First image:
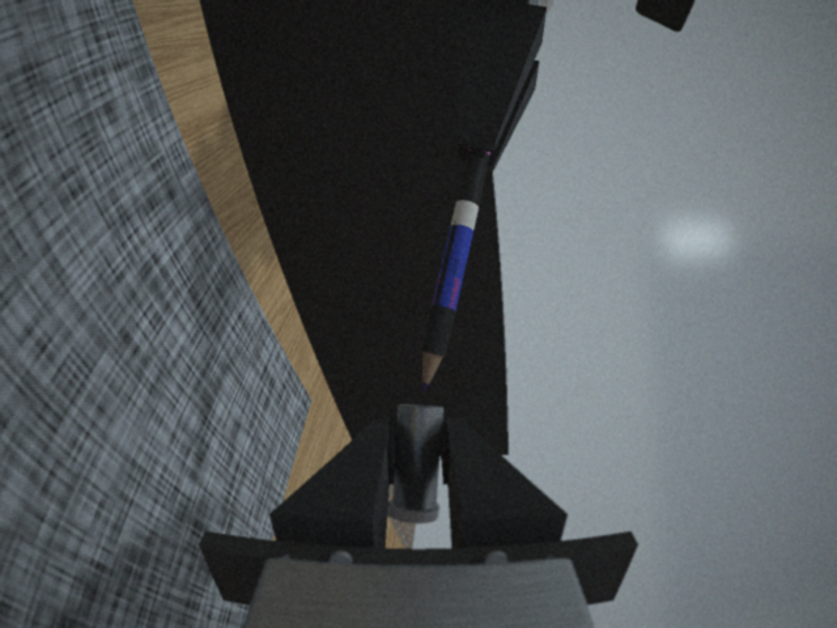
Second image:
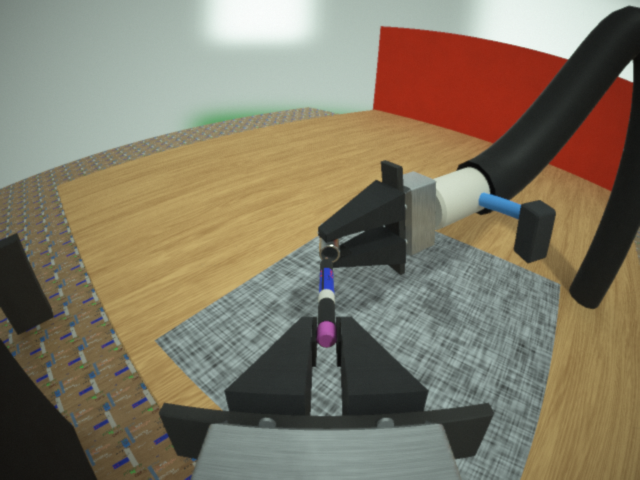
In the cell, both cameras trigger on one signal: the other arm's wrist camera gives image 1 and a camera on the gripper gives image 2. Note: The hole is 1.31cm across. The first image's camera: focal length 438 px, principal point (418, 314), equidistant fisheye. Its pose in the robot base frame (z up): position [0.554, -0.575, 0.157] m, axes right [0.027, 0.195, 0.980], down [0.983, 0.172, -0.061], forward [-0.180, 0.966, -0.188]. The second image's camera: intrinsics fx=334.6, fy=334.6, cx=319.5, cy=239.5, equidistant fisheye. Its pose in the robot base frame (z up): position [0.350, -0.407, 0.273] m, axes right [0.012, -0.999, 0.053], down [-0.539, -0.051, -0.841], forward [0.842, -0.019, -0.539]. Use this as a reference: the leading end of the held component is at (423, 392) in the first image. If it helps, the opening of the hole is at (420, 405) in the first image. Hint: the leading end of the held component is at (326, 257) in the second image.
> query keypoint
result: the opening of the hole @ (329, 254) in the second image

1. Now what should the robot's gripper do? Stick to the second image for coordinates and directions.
Tilt the held component's rear end 10° farther from the camera, pivoting on its leading end. Move the held component 2 mm right. Then slide it straight in.
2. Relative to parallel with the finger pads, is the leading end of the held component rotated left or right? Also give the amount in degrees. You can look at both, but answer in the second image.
0°
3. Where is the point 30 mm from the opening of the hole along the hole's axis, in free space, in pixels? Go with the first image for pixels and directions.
(426, 323)
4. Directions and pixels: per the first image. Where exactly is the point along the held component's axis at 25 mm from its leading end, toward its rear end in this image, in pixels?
(439, 326)
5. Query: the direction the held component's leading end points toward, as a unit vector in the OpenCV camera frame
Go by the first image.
[-0.23, 0.96, -0.14]
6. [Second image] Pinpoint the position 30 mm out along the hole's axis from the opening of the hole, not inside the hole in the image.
(330, 276)
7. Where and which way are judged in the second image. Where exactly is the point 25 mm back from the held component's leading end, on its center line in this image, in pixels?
(326, 270)
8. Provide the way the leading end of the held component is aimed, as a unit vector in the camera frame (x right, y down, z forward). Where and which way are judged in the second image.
[0.02, -0.30, 0.95]
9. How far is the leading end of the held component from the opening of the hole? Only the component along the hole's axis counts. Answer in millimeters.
5 mm
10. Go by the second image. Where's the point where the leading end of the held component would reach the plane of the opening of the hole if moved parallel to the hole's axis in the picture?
(326, 254)
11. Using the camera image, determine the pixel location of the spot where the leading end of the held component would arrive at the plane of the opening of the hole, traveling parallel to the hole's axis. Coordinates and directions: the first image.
(422, 405)
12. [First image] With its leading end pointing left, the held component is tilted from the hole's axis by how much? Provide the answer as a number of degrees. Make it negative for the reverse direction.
+10
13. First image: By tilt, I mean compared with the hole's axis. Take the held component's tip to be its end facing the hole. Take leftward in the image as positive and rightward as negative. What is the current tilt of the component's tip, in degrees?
10°
